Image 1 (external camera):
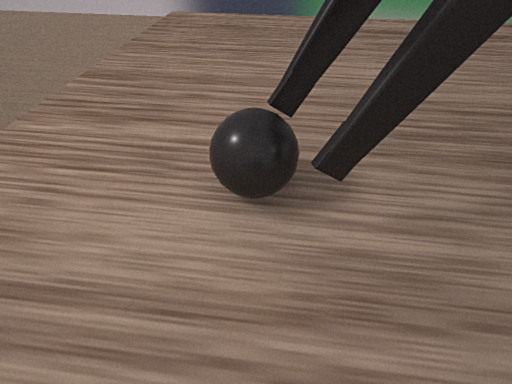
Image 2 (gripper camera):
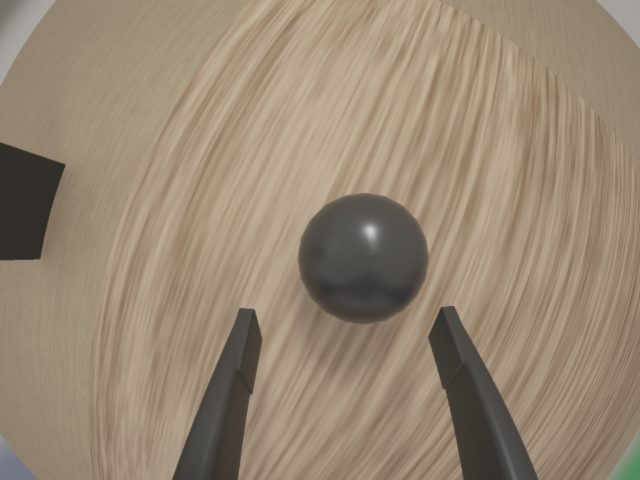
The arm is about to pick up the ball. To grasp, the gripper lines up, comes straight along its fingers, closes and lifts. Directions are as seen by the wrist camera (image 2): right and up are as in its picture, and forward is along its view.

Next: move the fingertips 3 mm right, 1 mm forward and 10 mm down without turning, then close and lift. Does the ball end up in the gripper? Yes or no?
No

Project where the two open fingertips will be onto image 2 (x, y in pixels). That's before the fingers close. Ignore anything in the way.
[268, 346] and [437, 342]

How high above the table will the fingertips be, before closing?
39 mm
